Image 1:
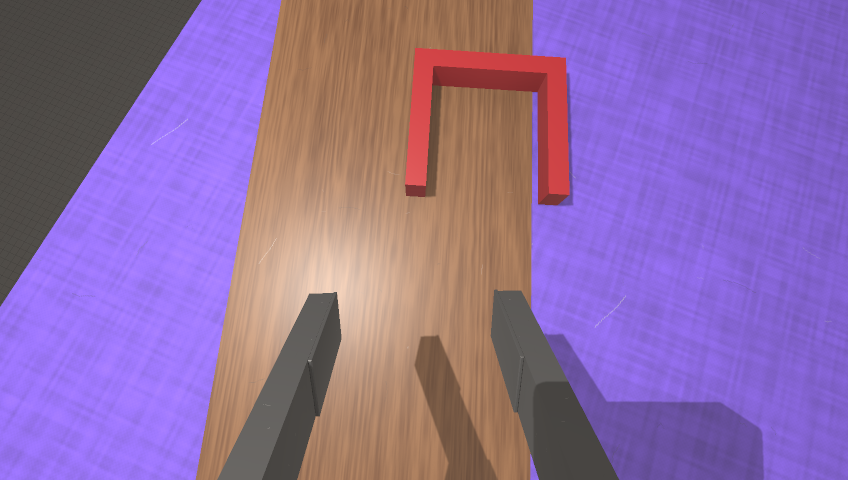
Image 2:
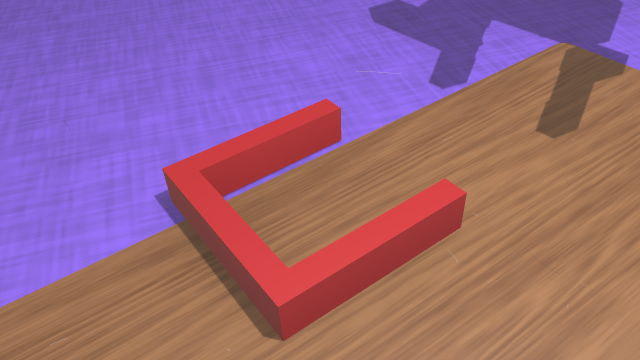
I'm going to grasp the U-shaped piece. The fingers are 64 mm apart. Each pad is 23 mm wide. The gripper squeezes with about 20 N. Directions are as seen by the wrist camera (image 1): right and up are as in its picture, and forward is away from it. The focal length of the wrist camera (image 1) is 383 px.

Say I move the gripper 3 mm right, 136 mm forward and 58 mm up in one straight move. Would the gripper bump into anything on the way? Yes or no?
No

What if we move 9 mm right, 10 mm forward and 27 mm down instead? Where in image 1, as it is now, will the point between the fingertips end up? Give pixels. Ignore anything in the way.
[435, 371]

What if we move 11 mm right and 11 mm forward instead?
[441, 309]

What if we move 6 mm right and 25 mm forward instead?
[429, 304]

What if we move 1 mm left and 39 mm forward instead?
[415, 299]
